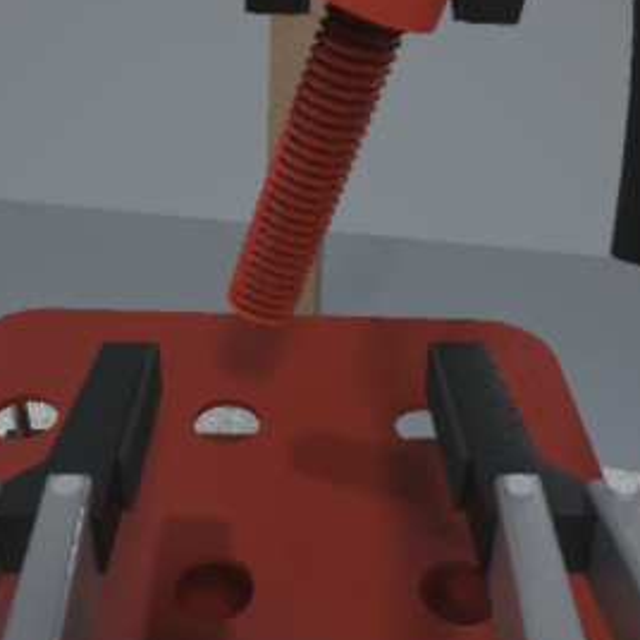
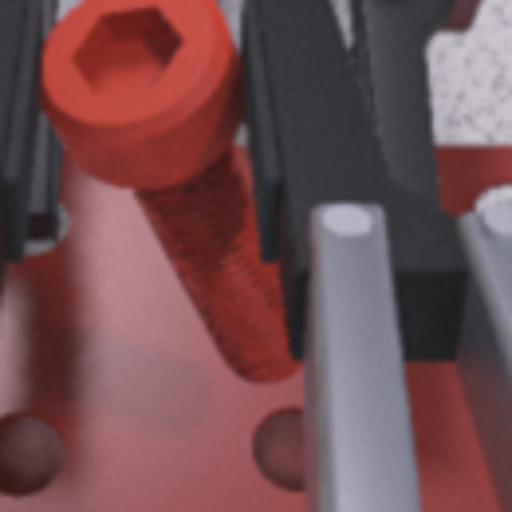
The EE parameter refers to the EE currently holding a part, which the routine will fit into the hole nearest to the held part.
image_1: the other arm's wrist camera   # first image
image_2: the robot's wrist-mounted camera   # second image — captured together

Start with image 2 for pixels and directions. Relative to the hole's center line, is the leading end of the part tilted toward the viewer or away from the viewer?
Away
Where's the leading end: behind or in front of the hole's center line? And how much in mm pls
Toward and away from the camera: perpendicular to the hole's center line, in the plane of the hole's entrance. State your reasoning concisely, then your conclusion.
Image 2: leading end at (268, 340), hole at (296, 448)
Image 1: leading end at (259, 305), hole at (227, 420)
Let g be the gap along the axis, d the offset away from image 2's camera, and s the offset to the right in image 2
s ≈ -7.7 mm
In image 2 it looks 15.3 mm out along the axis: 0.43 g + 0.9 d + 0.03 s = 15.3
In image 1 it looks 25.1 mm out along the axis: 0.74 g - 0.64 d + 0.2 s = 25.1
Solving: g = 36.0 mm, d = 0.0 mm
So: 0.0 mm
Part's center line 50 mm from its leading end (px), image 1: (337, 93)
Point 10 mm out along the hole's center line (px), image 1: (226, 389)
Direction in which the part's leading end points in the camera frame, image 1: [-0.32, 0.77, 0.55]
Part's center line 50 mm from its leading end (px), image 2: (189, 177)
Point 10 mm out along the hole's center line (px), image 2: (301, 423)
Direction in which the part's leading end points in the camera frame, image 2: [0.28, 0.62, 0.73]
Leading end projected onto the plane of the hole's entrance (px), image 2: (254, 439)
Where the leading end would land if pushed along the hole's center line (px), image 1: (257, 426)
